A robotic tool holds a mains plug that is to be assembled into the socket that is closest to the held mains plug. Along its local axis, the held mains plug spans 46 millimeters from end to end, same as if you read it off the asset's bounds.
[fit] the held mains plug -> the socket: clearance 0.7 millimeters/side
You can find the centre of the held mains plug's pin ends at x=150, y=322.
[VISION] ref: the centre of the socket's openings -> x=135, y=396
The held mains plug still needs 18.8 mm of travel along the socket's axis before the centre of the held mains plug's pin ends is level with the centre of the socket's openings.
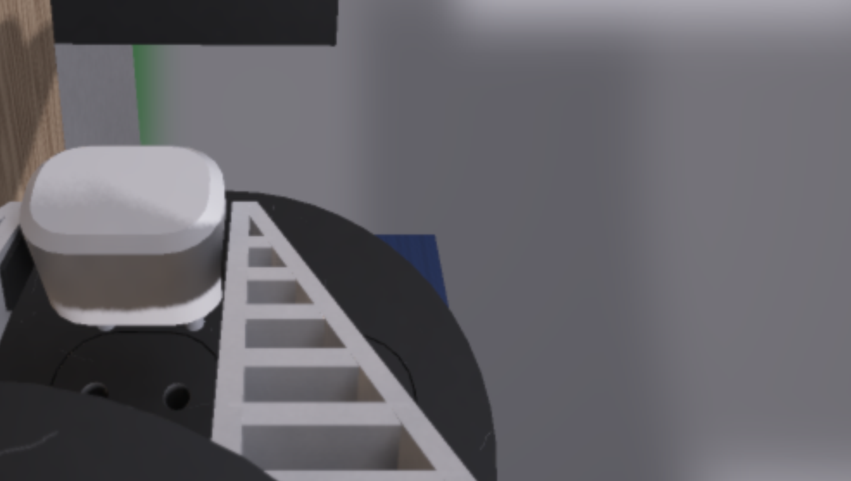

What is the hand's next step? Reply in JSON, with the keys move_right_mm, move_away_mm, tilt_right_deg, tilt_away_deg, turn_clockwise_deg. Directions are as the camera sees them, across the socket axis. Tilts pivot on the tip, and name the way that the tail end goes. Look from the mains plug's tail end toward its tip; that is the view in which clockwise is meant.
{"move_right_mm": -7.0, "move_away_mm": -6.1, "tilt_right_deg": 0, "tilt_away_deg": 0, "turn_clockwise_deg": 1}
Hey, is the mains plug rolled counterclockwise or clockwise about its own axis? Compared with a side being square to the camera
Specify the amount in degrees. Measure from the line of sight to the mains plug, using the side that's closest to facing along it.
clockwise, 17°
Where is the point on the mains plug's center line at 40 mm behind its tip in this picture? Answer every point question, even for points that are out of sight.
x=126, y=210
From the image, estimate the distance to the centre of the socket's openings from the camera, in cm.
18.1 cm
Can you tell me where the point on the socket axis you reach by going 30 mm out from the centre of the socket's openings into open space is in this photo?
x=117, y=331
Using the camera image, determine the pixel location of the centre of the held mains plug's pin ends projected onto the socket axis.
x=124, y=357
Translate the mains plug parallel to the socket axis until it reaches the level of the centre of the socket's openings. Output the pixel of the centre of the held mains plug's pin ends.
x=159, y=362
